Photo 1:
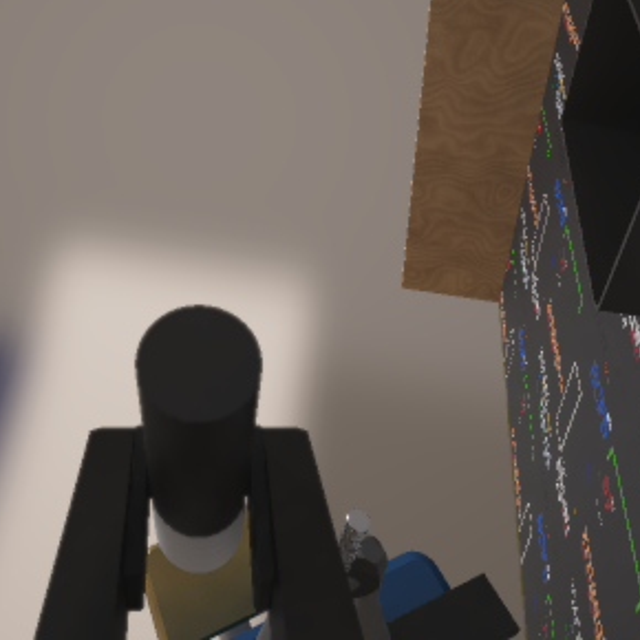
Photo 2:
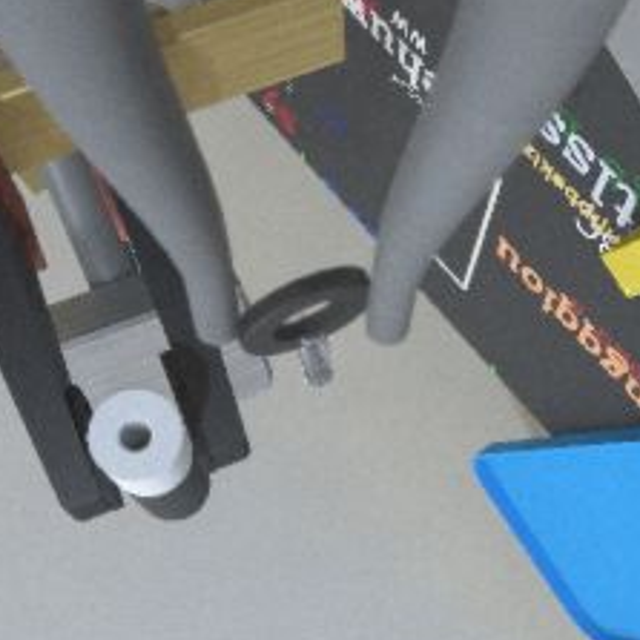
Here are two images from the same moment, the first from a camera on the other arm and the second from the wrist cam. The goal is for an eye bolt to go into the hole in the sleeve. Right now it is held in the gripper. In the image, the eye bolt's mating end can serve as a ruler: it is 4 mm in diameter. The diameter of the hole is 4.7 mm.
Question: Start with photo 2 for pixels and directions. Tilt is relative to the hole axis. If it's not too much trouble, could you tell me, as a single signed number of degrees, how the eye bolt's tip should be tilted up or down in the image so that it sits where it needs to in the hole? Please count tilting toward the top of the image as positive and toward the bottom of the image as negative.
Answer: +2°
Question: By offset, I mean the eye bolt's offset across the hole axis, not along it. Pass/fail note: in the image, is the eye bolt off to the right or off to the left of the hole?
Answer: Off to the right
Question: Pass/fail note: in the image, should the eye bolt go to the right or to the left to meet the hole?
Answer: To the left
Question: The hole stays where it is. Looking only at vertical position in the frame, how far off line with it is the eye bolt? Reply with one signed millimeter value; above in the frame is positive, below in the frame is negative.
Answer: +7.0 mm
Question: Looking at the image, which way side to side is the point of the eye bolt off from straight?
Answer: Right
